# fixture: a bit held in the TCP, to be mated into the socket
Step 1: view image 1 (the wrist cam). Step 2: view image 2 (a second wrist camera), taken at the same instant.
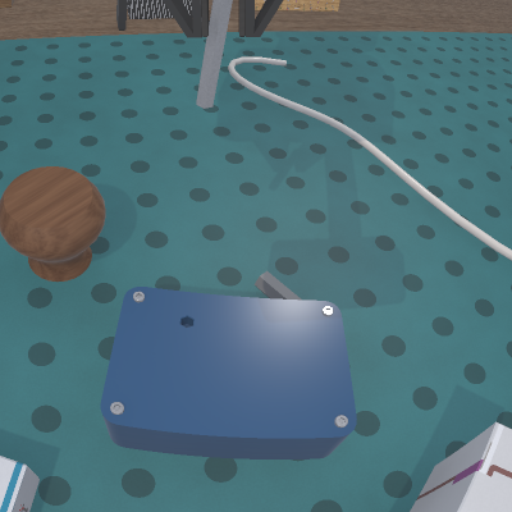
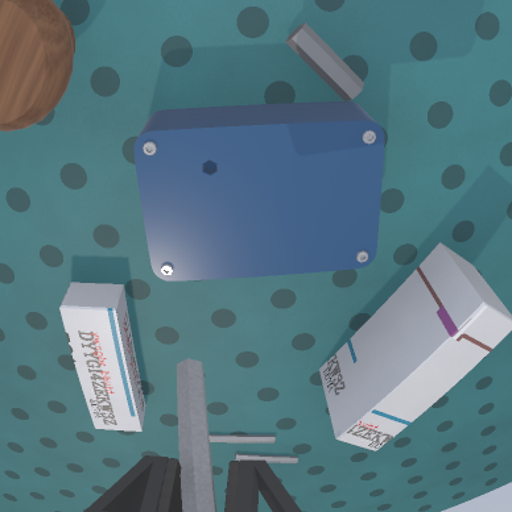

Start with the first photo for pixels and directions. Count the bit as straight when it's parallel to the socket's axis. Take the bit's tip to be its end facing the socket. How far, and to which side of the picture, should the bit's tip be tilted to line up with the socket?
3.8° to the right
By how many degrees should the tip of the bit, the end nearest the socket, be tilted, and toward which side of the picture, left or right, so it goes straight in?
3.8° to the right
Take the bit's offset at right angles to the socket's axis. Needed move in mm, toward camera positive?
2.4 mm
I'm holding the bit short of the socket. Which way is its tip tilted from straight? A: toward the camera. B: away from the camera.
B
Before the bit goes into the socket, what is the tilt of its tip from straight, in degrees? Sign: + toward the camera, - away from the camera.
-4.4°
